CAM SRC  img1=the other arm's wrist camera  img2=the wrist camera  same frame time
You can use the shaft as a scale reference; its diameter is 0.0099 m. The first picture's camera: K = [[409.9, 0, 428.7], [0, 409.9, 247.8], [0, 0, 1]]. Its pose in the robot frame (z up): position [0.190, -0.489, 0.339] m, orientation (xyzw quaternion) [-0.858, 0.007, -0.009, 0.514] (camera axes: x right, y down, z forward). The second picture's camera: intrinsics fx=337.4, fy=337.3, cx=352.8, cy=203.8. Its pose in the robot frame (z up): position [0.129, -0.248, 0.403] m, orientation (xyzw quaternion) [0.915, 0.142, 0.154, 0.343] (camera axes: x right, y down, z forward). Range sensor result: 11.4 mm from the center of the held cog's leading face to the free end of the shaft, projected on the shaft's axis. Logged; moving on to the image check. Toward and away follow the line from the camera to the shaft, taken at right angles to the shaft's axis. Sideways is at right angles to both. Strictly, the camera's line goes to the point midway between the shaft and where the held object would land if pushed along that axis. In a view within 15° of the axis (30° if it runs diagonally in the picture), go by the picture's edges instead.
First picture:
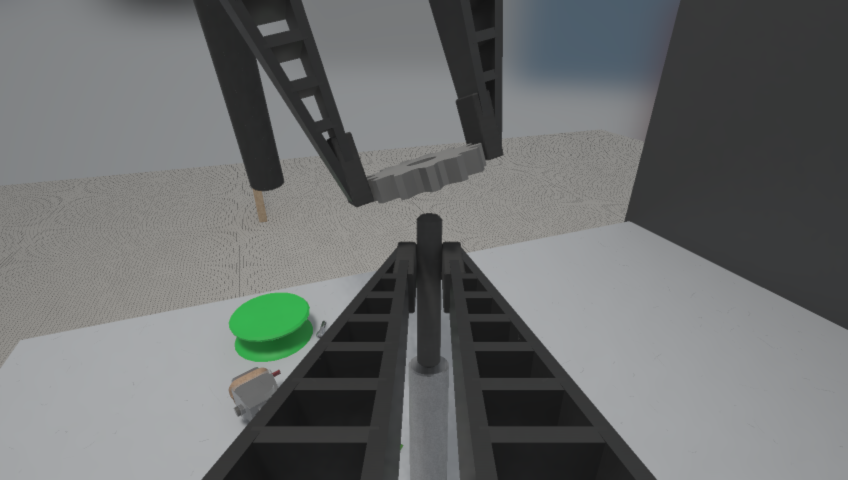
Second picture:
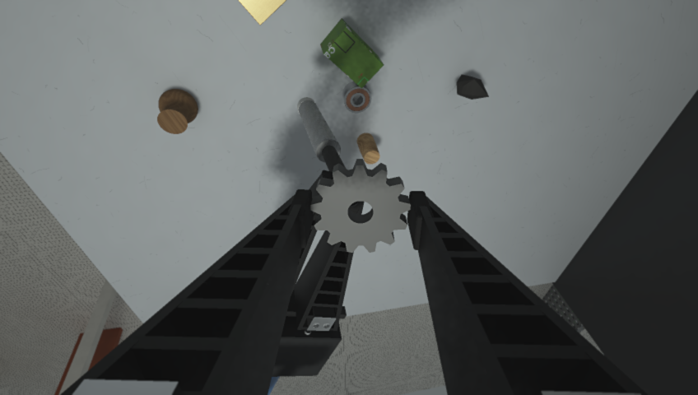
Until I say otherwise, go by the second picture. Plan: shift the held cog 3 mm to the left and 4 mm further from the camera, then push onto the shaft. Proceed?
Not yet. Swing the held cog's tail end 12.8° to the right and 10.9° further from the camera, pivoting on its leading end. Then make that move, and guide it straight on.
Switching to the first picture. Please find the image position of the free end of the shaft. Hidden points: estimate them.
(429, 214)
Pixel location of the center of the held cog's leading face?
(427, 182)
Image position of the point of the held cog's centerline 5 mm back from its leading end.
(424, 169)
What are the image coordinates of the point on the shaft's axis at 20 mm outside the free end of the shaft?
(429, 160)
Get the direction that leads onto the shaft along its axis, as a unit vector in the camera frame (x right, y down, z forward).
[0.00, 0.96, 0.29]
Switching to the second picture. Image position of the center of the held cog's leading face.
(360, 203)
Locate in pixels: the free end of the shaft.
(352, 200)
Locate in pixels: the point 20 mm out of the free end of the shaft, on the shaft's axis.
(363, 222)
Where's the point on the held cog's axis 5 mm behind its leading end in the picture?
(360, 208)
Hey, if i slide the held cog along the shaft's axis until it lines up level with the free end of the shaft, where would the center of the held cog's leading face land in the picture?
(354, 192)
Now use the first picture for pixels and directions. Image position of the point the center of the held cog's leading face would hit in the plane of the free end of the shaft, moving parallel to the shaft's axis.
(427, 212)
